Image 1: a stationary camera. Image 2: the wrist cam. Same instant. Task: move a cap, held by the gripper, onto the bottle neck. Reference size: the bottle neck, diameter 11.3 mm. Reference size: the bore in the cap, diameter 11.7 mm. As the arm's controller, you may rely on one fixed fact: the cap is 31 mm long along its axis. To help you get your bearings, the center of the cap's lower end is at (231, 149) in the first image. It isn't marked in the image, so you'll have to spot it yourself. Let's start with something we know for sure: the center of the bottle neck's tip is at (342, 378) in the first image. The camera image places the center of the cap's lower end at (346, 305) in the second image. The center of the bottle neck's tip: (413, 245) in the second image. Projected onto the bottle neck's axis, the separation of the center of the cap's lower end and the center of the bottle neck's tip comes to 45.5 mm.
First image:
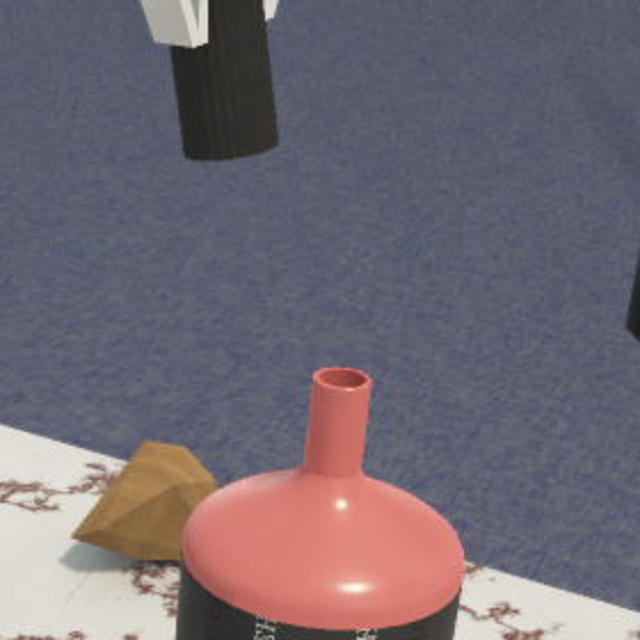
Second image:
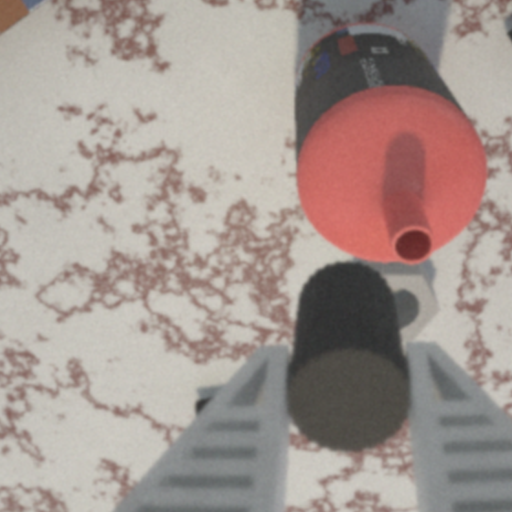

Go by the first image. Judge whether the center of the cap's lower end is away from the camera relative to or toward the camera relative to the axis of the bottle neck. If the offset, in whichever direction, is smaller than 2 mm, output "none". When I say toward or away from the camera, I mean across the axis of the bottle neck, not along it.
toward
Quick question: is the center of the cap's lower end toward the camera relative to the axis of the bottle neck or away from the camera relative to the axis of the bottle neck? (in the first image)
toward
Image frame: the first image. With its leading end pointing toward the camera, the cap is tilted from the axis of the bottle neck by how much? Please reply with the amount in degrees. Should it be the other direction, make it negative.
3
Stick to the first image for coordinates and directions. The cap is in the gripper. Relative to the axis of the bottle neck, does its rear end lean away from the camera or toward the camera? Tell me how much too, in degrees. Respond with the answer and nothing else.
3° away
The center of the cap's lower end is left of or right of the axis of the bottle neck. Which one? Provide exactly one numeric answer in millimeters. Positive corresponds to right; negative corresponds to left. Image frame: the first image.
-25
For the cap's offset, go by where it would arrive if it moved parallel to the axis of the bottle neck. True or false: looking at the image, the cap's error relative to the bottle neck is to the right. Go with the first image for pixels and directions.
False
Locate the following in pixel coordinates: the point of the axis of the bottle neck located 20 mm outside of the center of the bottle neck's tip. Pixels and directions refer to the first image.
(354, 280)
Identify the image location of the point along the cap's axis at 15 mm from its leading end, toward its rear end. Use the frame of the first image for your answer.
(221, 64)
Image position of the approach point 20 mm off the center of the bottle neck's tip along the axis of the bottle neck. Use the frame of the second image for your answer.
(427, 292)
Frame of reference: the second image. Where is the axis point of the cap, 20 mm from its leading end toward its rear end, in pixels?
(347, 363)
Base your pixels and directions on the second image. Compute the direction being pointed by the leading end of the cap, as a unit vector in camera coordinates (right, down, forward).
[0.02, -0.50, 0.87]
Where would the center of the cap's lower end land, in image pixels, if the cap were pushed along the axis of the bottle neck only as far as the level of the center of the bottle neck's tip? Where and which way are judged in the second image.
(331, 187)
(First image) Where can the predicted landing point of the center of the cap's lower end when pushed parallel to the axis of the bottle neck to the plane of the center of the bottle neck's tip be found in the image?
(212, 384)
